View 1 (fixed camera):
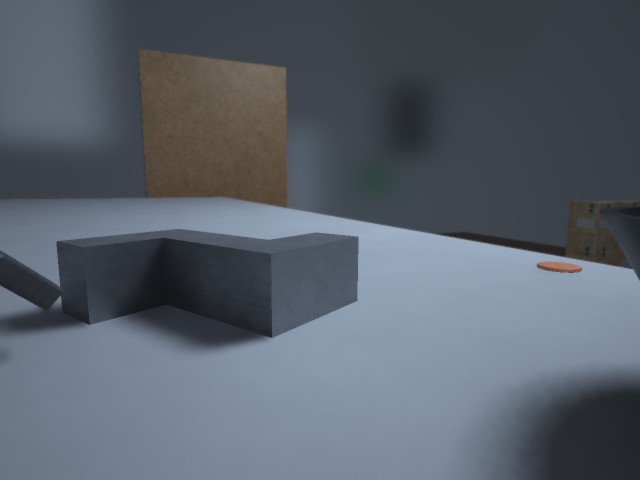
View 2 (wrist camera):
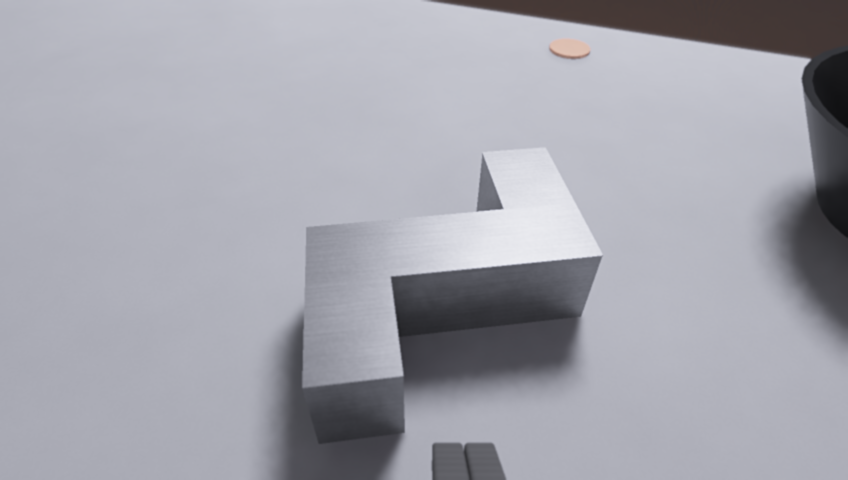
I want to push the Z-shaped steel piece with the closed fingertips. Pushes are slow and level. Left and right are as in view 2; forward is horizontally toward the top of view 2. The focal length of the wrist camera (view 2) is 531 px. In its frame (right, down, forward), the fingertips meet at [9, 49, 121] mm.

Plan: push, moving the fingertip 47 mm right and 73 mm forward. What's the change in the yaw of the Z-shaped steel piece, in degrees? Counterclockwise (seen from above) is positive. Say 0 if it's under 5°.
17

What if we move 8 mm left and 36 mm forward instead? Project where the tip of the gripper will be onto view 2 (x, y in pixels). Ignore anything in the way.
[427, 328]

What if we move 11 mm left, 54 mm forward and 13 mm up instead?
[418, 246]

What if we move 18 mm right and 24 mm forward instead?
[526, 367]

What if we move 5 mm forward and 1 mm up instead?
[462, 435]

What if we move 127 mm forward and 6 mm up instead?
[446, 128]
